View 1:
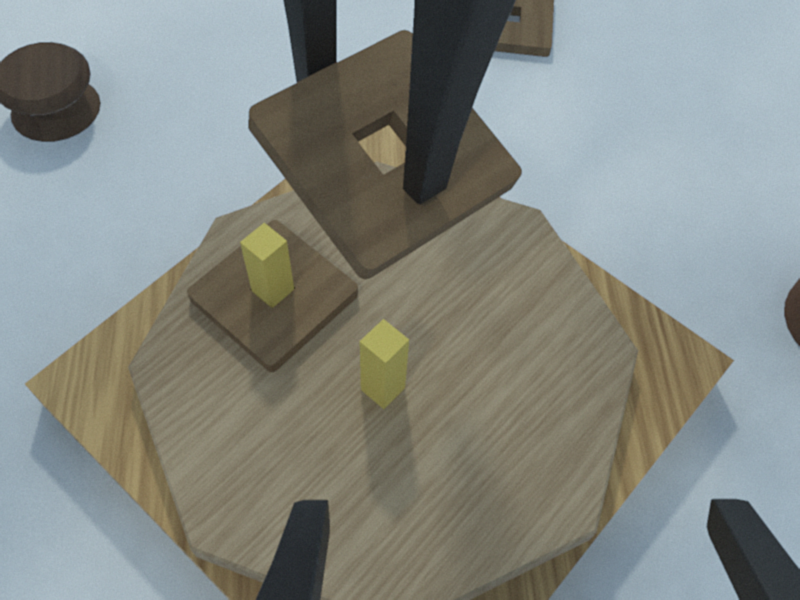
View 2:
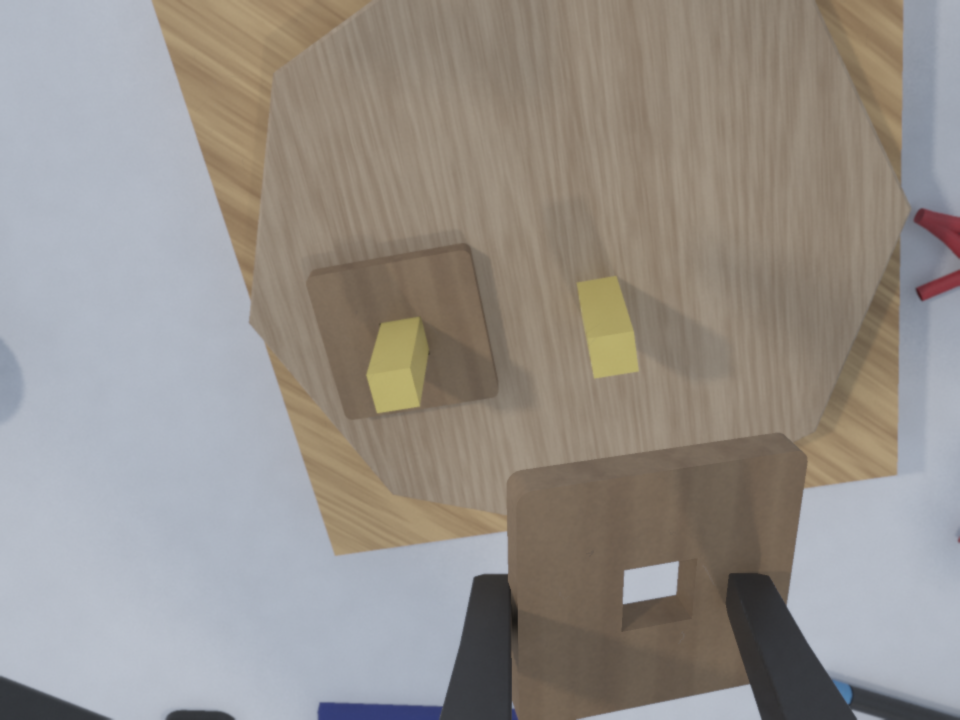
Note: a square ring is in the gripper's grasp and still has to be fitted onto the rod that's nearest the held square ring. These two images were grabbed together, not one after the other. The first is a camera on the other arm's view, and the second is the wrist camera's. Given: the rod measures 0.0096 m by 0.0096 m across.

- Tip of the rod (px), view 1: (384, 340)
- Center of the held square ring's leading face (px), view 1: (383, 156)
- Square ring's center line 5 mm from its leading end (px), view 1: (388, 142)
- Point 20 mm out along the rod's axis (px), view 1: (385, 303)
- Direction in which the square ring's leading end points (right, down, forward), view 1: [-0.20, 0.34, 0.92]
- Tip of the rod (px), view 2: (613, 355)
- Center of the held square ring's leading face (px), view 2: (643, 571)
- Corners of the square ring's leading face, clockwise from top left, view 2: (505, 470), (788, 429), (758, 654), (509, 703)
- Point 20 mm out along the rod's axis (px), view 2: (625, 401)
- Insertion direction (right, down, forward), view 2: [0.02, -0.45, 0.89]
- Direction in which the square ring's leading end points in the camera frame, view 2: [-0.22, -0.41, 0.89]
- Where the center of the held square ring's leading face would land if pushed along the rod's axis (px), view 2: (596, 349)
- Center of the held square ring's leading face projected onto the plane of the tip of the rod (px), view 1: (380, 328)
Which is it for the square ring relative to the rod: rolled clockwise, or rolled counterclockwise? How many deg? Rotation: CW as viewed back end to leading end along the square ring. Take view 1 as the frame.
Clockwise, 10 deg
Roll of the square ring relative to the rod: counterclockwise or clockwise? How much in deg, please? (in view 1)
Clockwise, 10 deg
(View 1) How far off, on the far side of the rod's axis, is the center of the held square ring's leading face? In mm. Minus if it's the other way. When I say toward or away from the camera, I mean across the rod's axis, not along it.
+3.7
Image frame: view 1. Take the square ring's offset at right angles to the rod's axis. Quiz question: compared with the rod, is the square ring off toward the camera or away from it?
Away from it
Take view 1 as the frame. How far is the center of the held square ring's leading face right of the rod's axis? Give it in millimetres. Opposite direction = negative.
-1.3
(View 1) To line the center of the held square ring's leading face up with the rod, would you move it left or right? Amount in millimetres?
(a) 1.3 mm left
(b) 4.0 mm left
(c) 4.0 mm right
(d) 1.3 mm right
d
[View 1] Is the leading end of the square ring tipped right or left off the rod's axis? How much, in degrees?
Left, 10 deg
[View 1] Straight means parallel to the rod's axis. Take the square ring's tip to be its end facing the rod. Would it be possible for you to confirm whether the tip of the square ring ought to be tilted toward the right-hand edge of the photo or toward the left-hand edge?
It ought to be tilted toward the right-hand edge.
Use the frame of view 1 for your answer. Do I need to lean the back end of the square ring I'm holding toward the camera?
No.
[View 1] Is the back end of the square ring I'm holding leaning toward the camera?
Yes.
